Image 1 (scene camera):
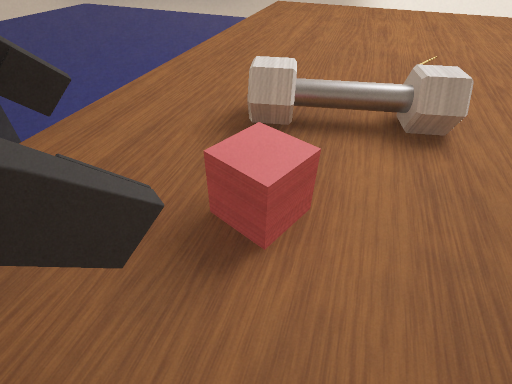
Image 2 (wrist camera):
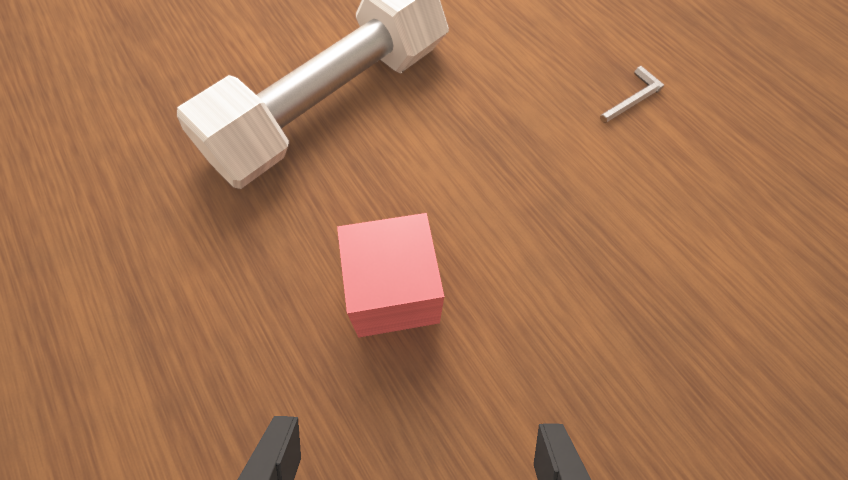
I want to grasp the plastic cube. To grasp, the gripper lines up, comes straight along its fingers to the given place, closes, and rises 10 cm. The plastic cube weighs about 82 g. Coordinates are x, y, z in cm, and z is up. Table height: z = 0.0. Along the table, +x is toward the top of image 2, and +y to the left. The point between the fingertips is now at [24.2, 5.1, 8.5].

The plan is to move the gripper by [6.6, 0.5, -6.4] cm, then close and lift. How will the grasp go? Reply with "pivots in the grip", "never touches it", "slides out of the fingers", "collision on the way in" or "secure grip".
secure grip
